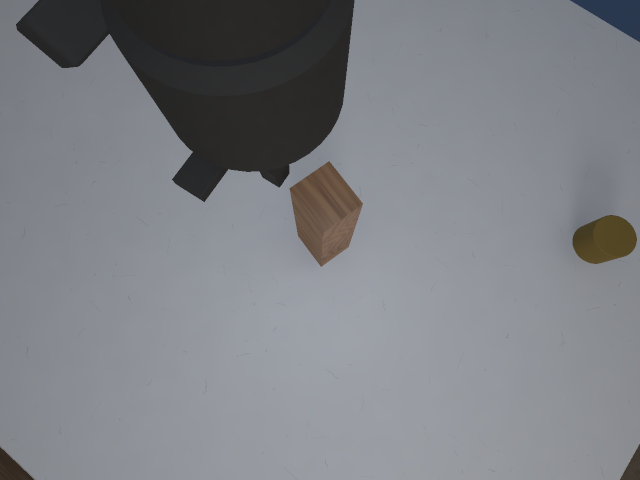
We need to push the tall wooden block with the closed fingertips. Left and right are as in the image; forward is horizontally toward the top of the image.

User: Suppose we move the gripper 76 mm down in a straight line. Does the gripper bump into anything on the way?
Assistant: Yes
